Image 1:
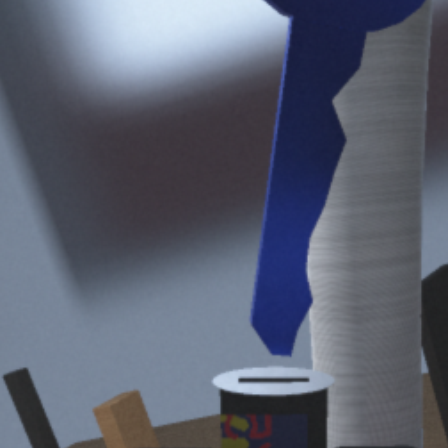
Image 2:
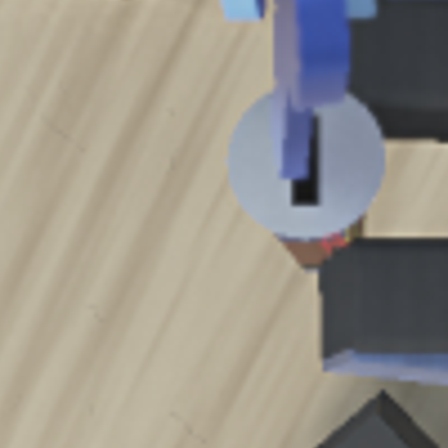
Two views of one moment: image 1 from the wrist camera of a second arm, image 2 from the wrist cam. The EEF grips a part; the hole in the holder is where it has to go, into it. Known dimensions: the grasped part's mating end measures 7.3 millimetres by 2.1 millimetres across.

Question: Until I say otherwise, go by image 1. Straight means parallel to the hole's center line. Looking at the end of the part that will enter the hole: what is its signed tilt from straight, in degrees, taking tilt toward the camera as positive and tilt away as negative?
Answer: -6°
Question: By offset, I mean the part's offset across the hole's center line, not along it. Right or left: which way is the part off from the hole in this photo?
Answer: It's off to the right.
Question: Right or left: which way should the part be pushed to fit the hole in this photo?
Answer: It should be pushed to the left.
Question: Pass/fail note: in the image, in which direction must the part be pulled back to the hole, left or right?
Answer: Left
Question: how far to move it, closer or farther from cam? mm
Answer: closer, 1.4 mm
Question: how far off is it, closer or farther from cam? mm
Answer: farther, 1.4 mm
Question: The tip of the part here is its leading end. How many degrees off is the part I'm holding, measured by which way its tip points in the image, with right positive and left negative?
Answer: -8°
